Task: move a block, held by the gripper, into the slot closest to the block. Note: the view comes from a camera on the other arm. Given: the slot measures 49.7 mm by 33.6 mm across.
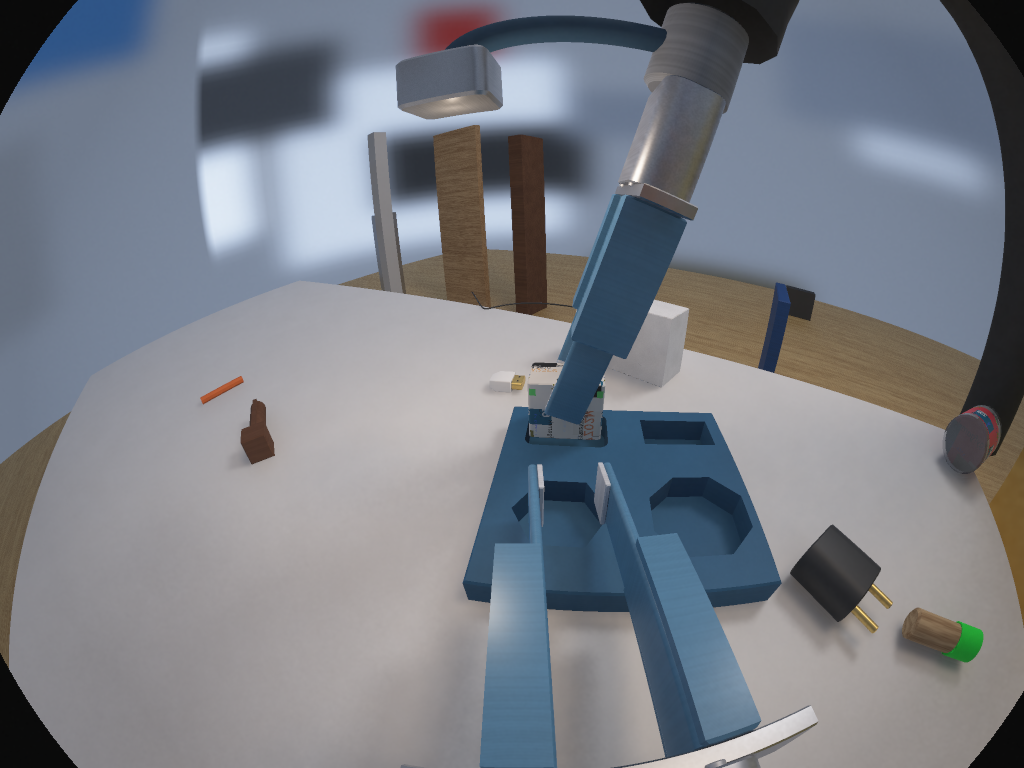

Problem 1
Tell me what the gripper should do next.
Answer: It's lined up and straight, so push it straight in.

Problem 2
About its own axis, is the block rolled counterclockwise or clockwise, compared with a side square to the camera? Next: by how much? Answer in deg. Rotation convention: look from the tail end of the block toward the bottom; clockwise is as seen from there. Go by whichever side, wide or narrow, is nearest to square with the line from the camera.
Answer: 1 degree clockwise
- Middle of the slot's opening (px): [567, 428]
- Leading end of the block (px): [565, 426]
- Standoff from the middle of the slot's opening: 1 mm
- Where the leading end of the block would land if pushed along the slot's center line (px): [565, 427]
